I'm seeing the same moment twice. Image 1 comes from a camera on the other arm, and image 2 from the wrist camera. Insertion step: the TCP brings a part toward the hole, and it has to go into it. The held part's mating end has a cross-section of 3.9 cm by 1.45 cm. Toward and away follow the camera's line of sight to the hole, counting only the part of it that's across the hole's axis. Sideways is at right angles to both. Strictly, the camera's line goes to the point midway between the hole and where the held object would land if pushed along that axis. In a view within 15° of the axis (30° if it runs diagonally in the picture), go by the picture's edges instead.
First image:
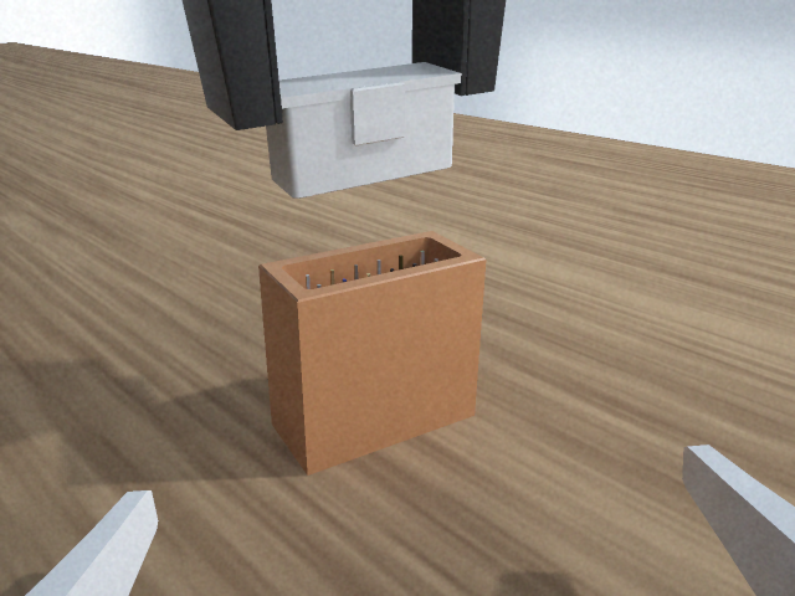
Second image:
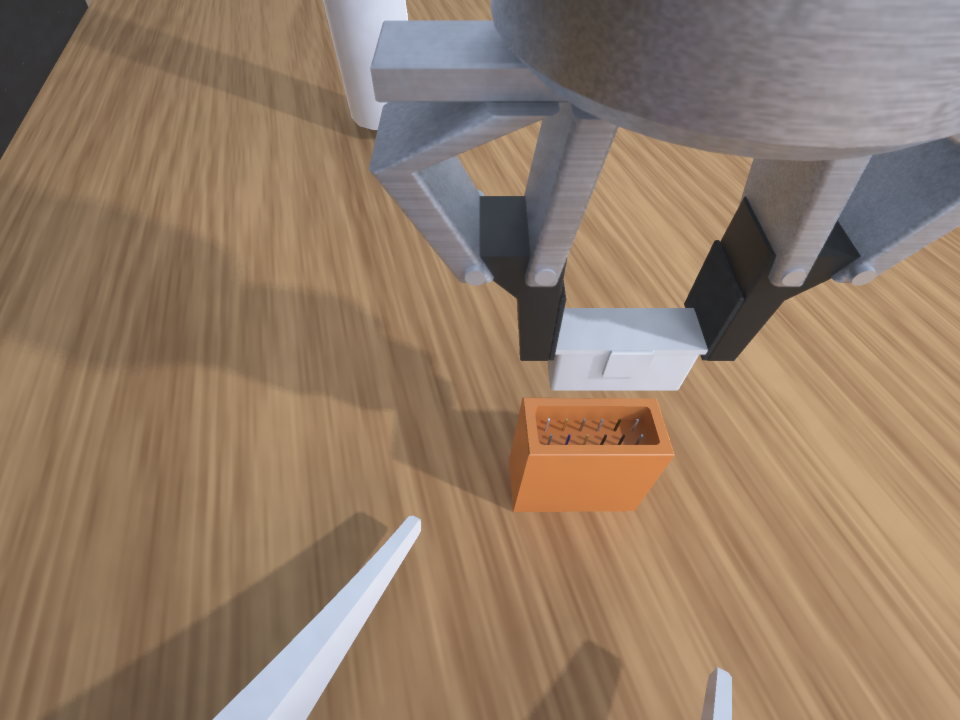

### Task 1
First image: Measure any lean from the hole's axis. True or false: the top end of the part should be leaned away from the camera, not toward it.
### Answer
True
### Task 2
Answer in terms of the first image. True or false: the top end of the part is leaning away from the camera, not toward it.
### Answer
False
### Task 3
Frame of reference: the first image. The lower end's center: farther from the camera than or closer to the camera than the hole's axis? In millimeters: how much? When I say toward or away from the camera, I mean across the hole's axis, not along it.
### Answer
Farther, 8 mm
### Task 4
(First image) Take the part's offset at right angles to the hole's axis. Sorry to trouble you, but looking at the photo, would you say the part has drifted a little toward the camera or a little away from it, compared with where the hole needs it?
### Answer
away
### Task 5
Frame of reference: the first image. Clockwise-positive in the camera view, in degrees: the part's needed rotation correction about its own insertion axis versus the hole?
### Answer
-2°
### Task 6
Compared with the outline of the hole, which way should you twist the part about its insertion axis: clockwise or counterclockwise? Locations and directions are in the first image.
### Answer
Twist it counterclockwise.
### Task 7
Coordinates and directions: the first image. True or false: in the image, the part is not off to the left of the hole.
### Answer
False
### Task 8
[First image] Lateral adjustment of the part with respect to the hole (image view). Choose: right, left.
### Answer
Right
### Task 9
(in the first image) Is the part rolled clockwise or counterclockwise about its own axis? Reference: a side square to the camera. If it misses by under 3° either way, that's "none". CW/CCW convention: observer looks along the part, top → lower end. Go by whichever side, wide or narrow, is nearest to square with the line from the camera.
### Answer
Counterclockwise
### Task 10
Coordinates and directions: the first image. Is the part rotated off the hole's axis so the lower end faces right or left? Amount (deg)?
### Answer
Right, 1°
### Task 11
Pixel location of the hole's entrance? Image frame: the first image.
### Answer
(373, 260)
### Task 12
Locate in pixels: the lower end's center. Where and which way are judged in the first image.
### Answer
(363, 173)
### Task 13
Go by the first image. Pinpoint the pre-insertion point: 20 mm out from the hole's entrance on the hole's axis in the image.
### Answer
(373, 173)
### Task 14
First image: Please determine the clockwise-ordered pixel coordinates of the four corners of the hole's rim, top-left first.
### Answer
(279, 266), (428, 236), (464, 255), (306, 290)
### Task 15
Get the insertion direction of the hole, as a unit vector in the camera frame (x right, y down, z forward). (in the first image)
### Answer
[0.00, 0.90, 0.43]
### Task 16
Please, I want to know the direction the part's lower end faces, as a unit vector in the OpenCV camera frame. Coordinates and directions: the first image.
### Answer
[0.02, 0.86, 0.50]
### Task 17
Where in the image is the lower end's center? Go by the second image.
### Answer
(611, 371)
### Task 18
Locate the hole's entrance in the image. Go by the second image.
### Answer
(596, 424)
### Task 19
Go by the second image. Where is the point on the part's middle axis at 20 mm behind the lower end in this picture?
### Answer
(626, 330)
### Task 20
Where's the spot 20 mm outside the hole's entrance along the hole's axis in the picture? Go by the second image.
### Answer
(612, 388)
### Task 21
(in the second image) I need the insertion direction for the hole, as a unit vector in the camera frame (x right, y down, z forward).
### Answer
[-0.06, 0.64, 0.77]
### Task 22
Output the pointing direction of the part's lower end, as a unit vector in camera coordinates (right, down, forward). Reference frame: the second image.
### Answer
[0.00, 0.59, 0.81]
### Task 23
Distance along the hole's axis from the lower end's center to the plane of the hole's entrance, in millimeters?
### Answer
18 mm
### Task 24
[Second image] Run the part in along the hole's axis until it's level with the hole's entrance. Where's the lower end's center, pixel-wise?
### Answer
(597, 404)
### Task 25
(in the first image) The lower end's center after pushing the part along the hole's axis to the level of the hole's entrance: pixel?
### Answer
(364, 248)
